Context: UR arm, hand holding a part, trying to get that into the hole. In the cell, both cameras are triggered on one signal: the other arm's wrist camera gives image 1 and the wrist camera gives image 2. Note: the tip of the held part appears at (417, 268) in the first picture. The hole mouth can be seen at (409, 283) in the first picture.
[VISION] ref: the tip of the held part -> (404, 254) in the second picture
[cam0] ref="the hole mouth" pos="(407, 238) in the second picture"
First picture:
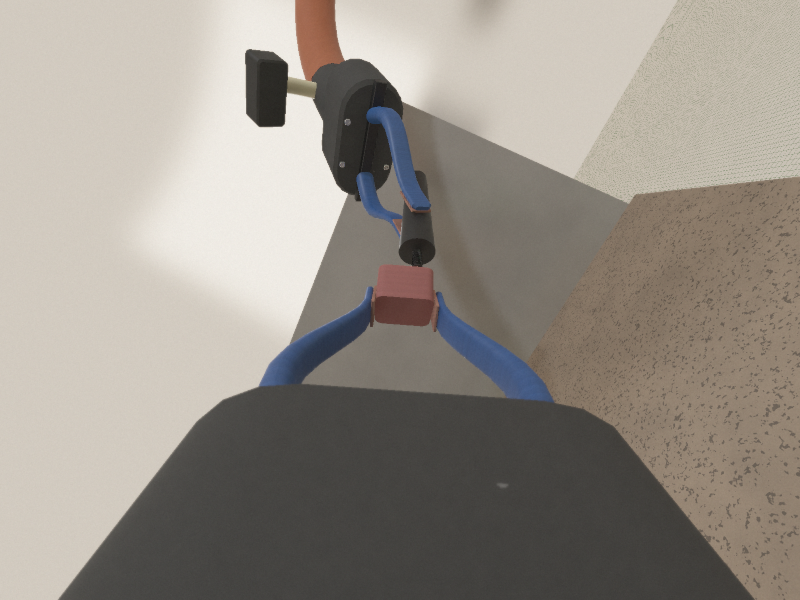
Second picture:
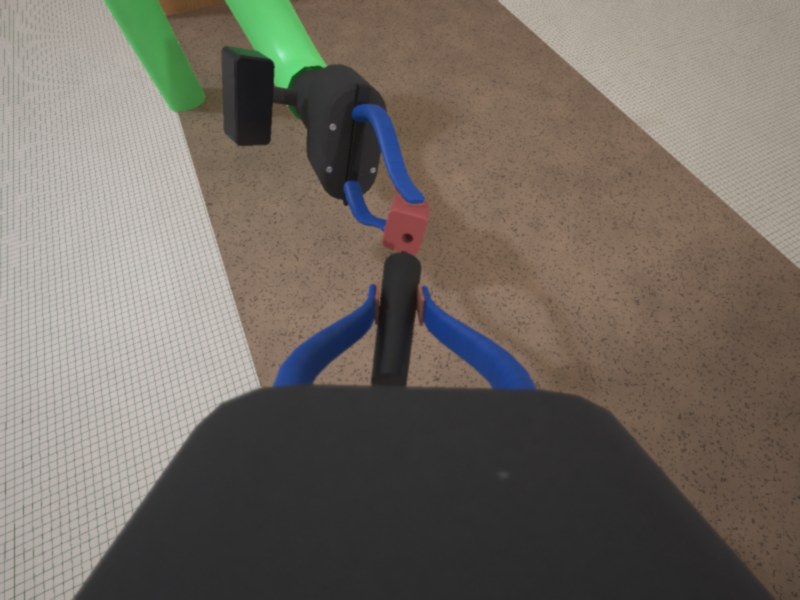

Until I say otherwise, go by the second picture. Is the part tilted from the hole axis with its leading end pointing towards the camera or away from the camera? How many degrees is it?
Away, 0.5°
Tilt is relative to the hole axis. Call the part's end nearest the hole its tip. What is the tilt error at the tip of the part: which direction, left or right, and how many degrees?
Left, 3.0°
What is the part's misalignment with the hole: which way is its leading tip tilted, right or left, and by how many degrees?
Left, 3.0 degrees
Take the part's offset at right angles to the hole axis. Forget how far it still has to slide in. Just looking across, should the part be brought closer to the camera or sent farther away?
closer
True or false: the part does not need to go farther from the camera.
True
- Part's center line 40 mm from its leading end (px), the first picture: (416, 222)
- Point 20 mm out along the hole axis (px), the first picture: (410, 256)
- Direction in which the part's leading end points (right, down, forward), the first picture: [-0.03, 0.76, -0.65]
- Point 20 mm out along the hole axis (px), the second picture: (403, 257)
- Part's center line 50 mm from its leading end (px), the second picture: (396, 314)
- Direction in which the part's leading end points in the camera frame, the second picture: [0.08, -0.66, 0.75]
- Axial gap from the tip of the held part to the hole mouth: 12 mm
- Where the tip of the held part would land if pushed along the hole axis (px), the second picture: (406, 244)
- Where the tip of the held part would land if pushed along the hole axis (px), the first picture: (416, 284)
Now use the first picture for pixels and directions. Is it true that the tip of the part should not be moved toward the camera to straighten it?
Yes
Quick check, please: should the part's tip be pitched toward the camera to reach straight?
No
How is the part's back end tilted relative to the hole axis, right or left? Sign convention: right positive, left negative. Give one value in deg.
-0.9
